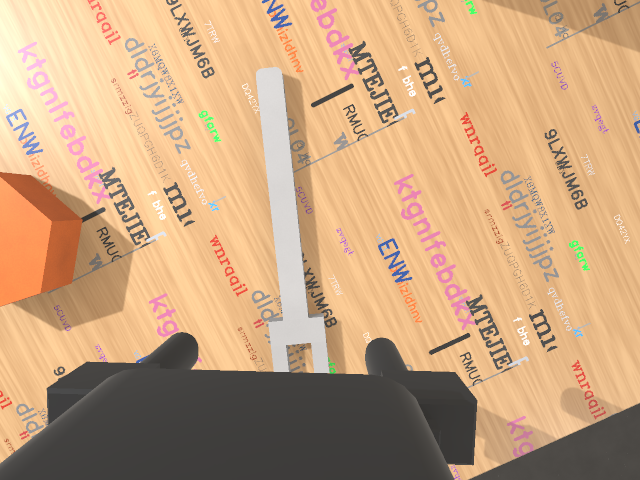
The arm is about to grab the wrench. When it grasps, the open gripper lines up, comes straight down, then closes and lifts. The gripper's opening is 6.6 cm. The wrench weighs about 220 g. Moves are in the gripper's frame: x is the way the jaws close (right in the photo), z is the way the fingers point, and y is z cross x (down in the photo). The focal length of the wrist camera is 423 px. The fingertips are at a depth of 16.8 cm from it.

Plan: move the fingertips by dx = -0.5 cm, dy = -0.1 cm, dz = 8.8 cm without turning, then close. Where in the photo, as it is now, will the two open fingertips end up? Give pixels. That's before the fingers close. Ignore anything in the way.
(233, 300) and (343, 303)

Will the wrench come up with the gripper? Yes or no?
Yes

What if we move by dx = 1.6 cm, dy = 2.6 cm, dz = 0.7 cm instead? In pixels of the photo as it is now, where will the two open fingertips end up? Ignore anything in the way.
(241, 406) and (399, 411)

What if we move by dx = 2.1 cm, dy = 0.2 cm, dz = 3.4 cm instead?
(262, 331) and (401, 335)

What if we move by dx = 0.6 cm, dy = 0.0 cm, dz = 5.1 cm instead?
(239, 317) and (367, 321)

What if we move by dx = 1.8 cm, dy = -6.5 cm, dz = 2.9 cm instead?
(258, 190) and (404, 193)
